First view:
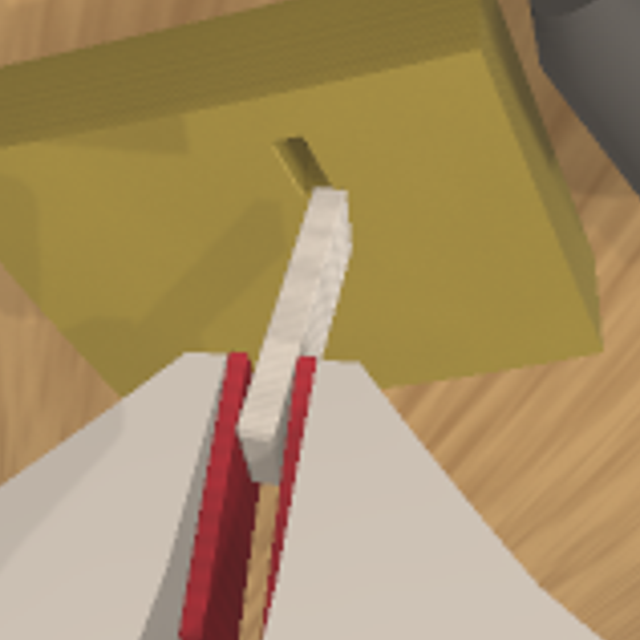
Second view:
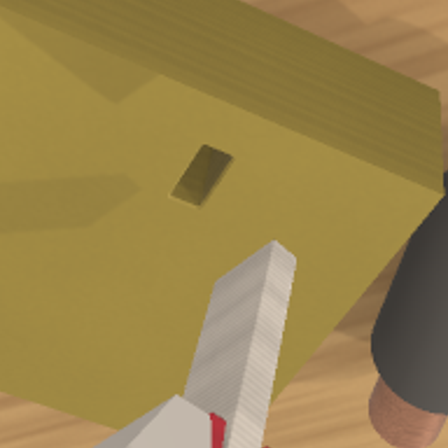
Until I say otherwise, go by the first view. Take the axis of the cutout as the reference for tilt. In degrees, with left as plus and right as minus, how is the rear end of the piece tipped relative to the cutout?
+7°
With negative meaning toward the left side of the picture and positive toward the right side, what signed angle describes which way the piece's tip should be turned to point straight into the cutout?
-7°
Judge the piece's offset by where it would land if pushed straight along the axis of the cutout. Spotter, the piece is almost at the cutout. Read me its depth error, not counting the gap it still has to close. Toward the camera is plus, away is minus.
+5.8 mm
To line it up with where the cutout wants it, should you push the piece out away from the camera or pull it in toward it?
Push out
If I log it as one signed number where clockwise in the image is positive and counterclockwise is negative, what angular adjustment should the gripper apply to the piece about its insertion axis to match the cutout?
-17°
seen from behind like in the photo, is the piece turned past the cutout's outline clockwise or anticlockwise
clockwise
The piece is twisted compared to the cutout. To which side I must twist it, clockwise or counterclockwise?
Counterclockwise
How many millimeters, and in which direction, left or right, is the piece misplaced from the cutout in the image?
3.8 mm, right
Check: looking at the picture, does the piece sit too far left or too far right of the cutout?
Too far right
